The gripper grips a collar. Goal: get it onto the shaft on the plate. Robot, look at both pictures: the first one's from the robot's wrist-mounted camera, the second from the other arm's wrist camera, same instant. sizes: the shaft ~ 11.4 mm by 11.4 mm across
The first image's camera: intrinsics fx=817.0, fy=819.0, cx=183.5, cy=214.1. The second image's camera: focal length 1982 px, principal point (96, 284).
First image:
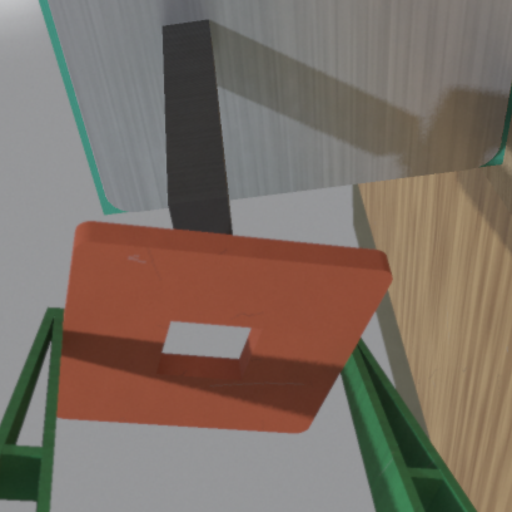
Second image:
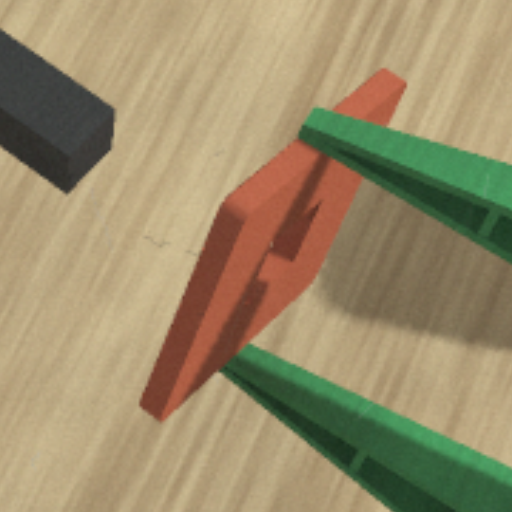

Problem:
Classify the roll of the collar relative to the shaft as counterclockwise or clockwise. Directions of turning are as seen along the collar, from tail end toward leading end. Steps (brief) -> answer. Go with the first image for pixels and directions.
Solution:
Across its leading end, its midline runs from (63, 318) to (341, 341)
Matched to the shaft, that would run from (67, 346) to (348, 313)
So it's rolled about 19° clockwise
Answer: Clockwise

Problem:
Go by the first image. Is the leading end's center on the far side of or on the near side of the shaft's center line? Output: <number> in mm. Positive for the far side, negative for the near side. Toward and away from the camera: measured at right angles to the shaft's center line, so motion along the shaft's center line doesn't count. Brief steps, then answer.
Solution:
The first image: leading end at (206, 330), shaft at (201, 221)
The second image: leading end at (260, 237), shaft at (91, 152)
Let g be the gap along the axis, d the offset away from the first image's camera, and s the offset to the right in the first image
s ≈ -0.5 mm
In the first image it looks 17.9 mm out along the axis: 0.72 g + 0.69 d = 17.9
In the second image it looks 28.9 mm out along the axis: 0.95 g - 0.17 d + 0.27 s = 28.9
Solving: g = 29.7 mm, d = -5.0 mm
Answer: -5.0

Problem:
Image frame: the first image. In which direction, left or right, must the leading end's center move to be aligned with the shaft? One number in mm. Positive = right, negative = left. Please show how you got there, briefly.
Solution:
Leading end at (206, 330), shaft at (201, 221)
Gap along the axis ≈ 29.7 mm
Pushed straight on, it lands at (197, 203)
Its miss has a component of 2.5 px left
Scale that way ≈ 5.19 px/mm
Offset = 2.5 / 5.19 = 0.5 mm
Answer: 0.5

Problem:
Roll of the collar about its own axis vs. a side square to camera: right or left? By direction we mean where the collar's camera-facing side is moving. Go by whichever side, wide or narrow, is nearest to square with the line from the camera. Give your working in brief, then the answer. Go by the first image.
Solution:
Across its leading end, its midline runs from (63, 318) to (341, 341)
Square to the camera, that would run from (64, 339) to (348, 320)
So it's rolled about 14° right
Answer: Right
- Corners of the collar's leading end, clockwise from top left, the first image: (76, 217), (391, 249), (302, 413), (53, 396)
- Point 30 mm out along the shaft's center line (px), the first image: (210, 349)
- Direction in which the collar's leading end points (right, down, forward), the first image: [-0.04, -0.72, 0.70]
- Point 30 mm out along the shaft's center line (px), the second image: (242, 260)
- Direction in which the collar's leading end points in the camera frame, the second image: [-0.77, -0.57, 0.28]
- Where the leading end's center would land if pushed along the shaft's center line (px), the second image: (111, 131)
